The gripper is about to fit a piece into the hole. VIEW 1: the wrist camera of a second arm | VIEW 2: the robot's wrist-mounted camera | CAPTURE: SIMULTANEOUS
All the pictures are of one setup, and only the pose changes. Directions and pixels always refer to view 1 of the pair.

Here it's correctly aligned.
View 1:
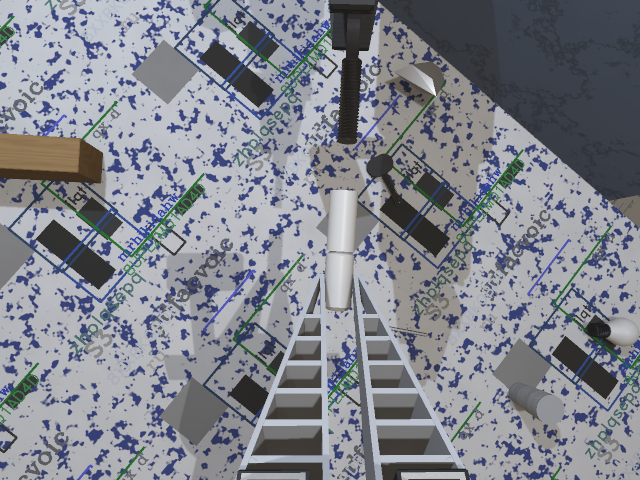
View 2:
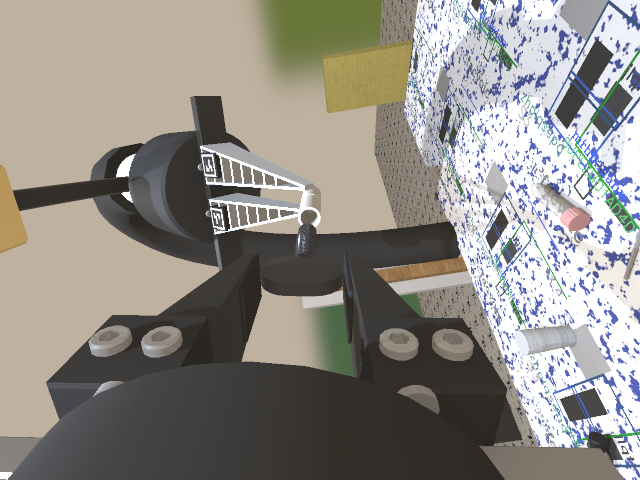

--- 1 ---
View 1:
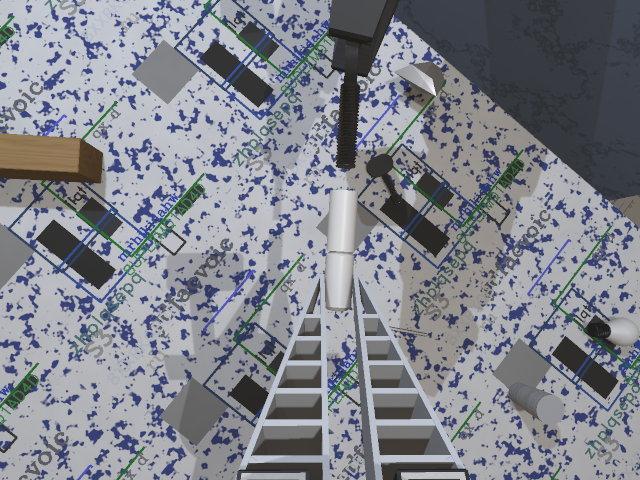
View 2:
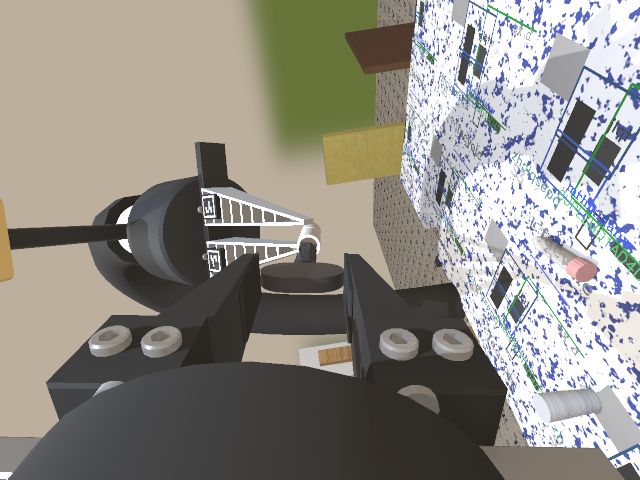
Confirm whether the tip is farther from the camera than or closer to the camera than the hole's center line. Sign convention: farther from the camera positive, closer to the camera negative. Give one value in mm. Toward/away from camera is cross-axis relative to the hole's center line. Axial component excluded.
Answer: +0.1

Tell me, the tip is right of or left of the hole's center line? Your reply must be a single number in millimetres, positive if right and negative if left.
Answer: 0.0

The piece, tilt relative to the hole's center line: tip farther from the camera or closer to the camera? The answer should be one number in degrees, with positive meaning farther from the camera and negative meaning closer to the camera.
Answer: 0

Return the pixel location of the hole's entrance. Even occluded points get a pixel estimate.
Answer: x=344, y=191

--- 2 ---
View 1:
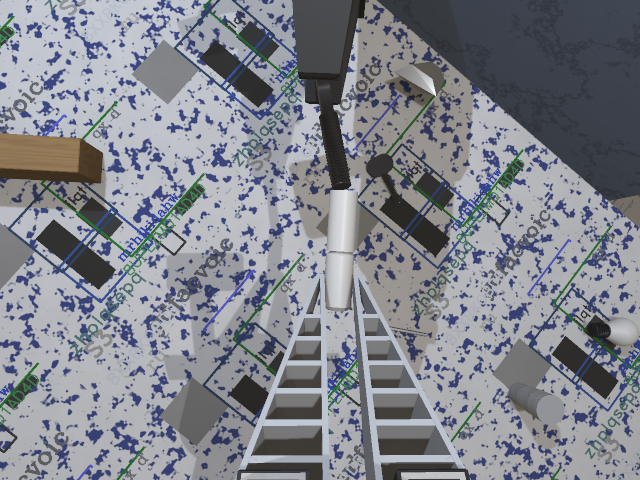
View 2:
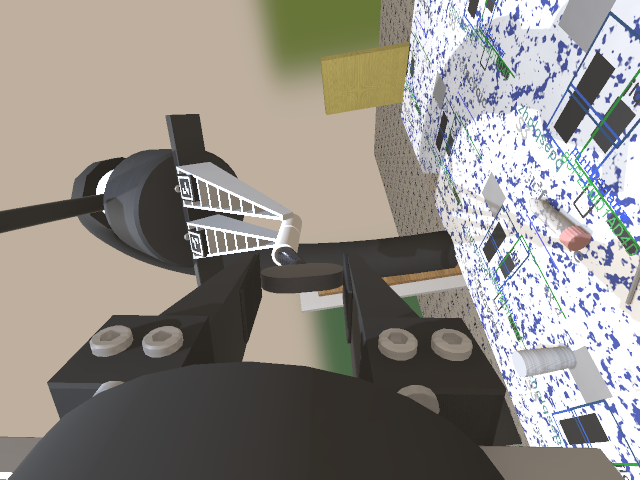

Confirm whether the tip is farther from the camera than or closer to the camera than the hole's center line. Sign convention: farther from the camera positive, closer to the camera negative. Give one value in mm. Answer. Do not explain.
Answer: +1.2

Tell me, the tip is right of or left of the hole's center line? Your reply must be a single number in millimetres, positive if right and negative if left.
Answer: -1.0

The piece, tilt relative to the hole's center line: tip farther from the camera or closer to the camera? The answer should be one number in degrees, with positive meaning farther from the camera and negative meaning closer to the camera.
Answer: -14

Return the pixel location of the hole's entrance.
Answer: x=344, y=191

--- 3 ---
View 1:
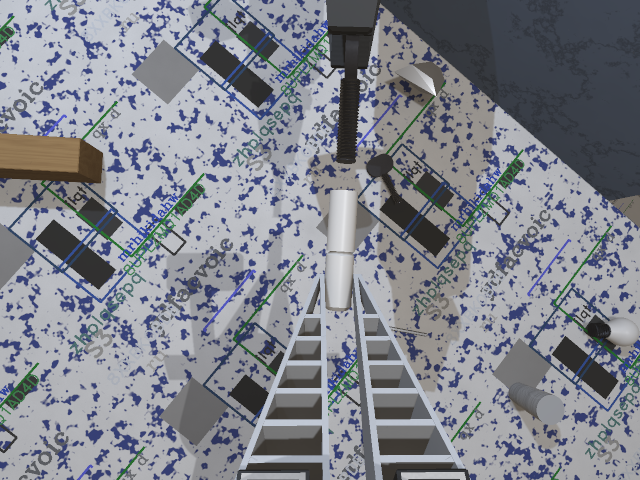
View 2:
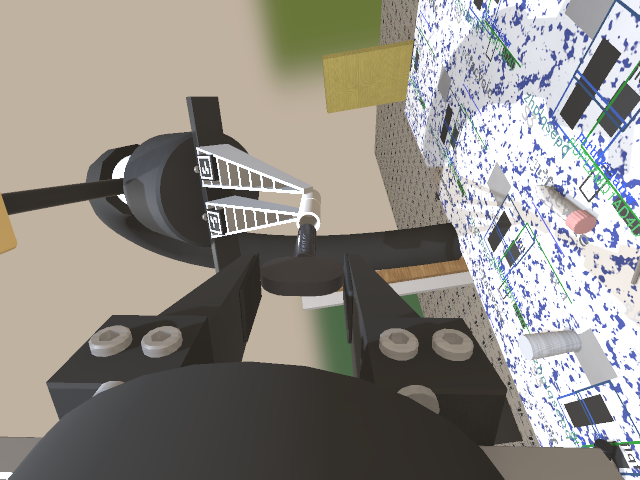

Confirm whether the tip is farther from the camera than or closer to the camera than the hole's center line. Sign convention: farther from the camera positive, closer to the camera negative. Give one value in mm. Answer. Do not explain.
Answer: +0.1

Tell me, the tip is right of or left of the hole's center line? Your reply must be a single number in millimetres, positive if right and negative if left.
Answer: 0.0

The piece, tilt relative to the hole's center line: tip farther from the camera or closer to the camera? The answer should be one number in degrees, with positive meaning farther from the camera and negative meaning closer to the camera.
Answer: 0

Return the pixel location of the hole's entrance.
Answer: x=344, y=191

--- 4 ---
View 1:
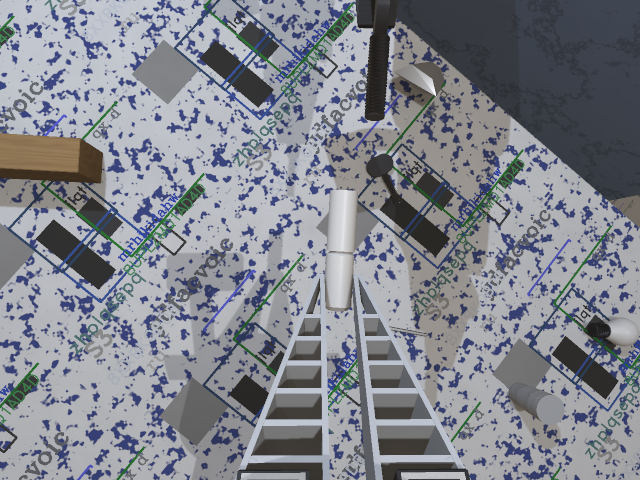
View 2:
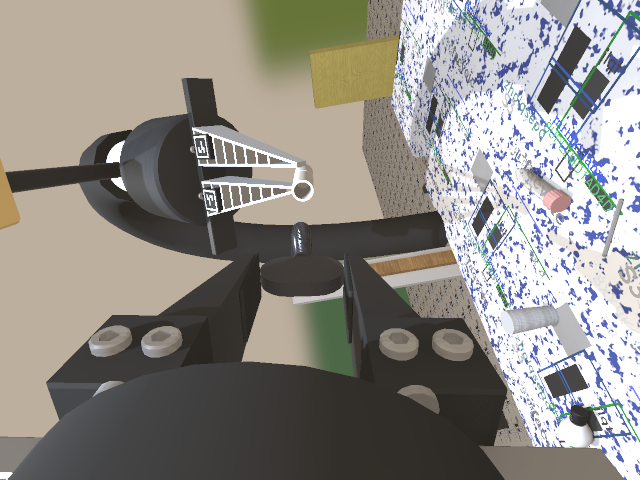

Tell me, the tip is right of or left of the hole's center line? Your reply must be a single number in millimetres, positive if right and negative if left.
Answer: +9.9

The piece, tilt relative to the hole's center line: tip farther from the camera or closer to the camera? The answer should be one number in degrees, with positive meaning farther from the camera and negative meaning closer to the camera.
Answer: -2

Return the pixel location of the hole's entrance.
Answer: x=344, y=191
